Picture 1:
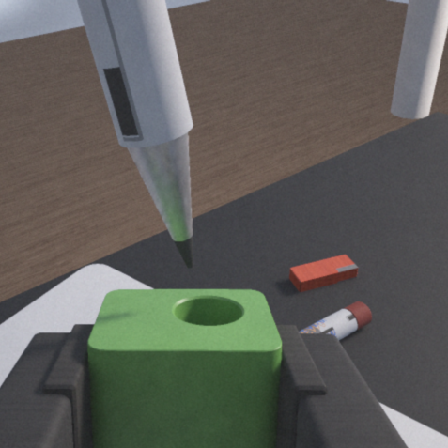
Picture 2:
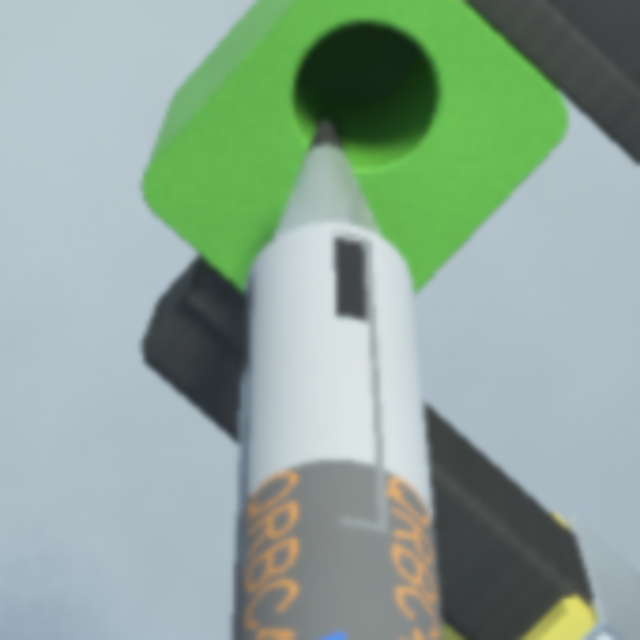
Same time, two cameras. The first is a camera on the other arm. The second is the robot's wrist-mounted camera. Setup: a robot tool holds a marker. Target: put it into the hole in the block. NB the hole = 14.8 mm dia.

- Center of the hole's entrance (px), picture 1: x=208, y=309
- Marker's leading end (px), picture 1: x=190, y=266
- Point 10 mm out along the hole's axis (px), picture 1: x=208, y=265
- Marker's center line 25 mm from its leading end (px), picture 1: x=162, y=159
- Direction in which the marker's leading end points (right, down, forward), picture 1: [0.22, 0.87, 0.45]
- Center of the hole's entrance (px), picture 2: x=365, y=97
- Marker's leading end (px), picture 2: x=324, y=127
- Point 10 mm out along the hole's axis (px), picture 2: x=368, y=114
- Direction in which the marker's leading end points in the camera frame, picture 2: [0.01, -0.58, 0.81]
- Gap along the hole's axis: 9 mm
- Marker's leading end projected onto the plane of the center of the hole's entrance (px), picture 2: x=323, y=111
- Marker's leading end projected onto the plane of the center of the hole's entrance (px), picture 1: x=190, y=305
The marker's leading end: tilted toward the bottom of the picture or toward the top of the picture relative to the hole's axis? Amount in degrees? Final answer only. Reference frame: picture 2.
18° up
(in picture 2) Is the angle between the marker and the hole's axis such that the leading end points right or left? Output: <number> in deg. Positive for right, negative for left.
0
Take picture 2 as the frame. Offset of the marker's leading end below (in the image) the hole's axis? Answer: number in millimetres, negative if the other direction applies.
1
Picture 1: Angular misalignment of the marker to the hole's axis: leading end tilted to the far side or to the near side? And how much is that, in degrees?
13° to the far side
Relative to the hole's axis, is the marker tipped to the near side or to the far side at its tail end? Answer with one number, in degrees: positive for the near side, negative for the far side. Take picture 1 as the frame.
13
